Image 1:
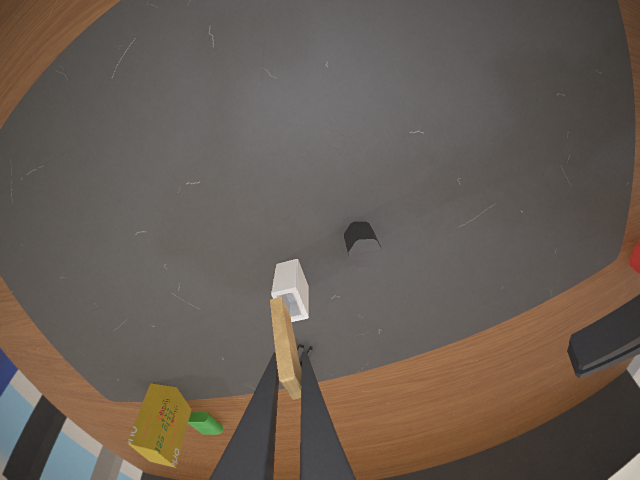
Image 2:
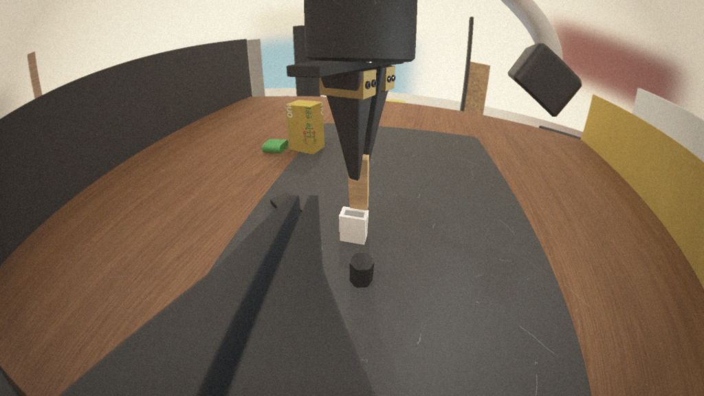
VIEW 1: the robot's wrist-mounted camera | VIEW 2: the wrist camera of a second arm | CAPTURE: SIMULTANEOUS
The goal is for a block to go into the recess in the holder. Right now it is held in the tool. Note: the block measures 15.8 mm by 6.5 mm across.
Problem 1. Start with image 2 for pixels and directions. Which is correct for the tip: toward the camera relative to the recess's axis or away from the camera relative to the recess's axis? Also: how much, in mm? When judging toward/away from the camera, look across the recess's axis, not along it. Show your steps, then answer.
Image 2: tip at [359, 207], recess at [354, 212]
Image 1: tip at [280, 307], recess at [290, 306]
Let g be the gap along the axis, d the offset away from image 2's camera, and s the offset to the right in image 2
s ≈ 4.4 mm
In image 2 it looks 4.9 mm out along the axis: 0.79 g + 0.61 d - 0.01 s = 4.9
In image 1 it looks -5.5 mm across the axis (right is positive): -0.83 d - 0.56 s = -5.5
Solving: g = 3.4 mm, d = 3.7 mm
Answer: Away, 3.7 mm
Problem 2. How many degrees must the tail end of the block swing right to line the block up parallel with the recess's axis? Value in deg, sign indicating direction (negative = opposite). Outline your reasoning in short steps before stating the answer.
Tip at [359, 207]
30 mm back along its center line: [358, 181]
If it were straight, that would be at [359, 178]
The difference has a component of 1.3 px left
At about 1.22 px/mm, that's 1.3 / 1.22 = 1.1 mm
Its tail end leans asin(1.1 / 30) = 2° that way, so its tip points right
Answer: 2
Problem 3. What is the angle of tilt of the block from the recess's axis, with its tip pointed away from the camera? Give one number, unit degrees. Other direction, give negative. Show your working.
If it were straight, the block would be seen about 54° from end-on
It's seen about 44° from end-on
Its tail end leans 54 - 44 = 10° toward the camera, so its tip points away from the camera
Answer: 10
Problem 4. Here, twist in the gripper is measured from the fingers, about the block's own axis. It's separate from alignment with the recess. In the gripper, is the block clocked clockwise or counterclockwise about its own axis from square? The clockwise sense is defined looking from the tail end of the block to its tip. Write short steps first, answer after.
Across its tip, its midline runs from [351, 206] to [366, 208]
Square in the fingers, that would run from [352, 204] to [366, 210]
So it's rolled about 16° counterclockwise
Answer: Counterclockwise
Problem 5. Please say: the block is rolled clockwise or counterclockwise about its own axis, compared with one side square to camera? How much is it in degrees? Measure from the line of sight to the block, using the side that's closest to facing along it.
Clockwise, 13 deg
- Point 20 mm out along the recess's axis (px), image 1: [288, 331]
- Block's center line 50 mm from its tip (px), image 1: [291, 378]
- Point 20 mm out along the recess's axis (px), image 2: [354, 194]
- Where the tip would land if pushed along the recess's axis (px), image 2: [359, 210]
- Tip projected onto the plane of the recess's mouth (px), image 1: [280, 303]
